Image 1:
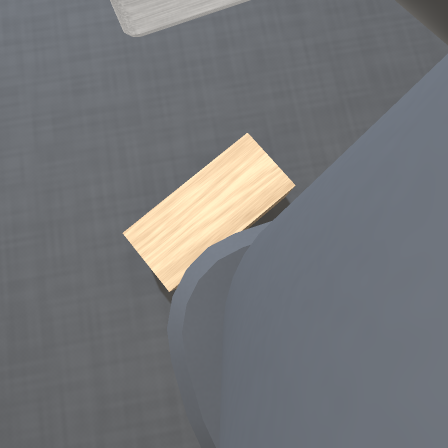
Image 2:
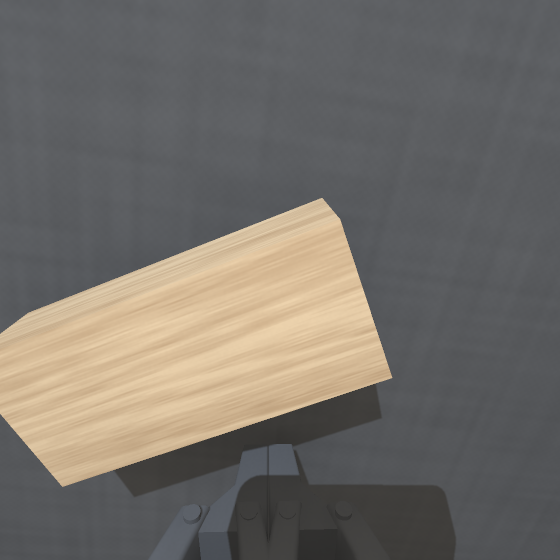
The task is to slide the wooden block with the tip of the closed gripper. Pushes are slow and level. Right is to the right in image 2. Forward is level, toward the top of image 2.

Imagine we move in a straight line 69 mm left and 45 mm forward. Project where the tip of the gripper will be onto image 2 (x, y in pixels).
(30, 363)

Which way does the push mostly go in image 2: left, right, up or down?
left

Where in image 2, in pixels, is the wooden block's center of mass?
(192, 342)

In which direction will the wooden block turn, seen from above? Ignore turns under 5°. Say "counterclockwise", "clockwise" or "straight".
clockwise
